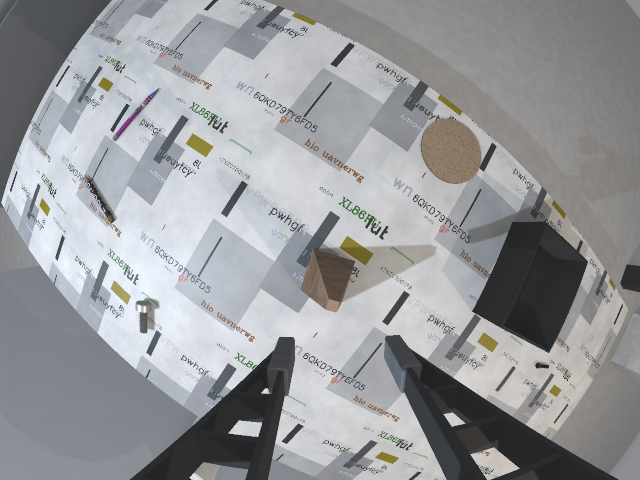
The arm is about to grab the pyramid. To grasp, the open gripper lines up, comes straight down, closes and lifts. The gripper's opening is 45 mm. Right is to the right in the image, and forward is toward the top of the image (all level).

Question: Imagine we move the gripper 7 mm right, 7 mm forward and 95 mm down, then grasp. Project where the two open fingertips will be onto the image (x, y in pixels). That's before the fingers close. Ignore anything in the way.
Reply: (312, 292) and (367, 292)

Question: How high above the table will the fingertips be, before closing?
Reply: 105 mm

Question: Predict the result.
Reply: It's held firmly, and lifts cleanly.

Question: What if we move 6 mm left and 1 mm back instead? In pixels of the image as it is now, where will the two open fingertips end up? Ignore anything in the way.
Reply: (283, 349) and (372, 349)

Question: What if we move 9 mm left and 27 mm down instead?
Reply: (283, 330) and (359, 330)

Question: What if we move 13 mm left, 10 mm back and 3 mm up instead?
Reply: (268, 368) and (358, 369)

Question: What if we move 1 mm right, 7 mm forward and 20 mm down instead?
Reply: (299, 322) and (379, 321)
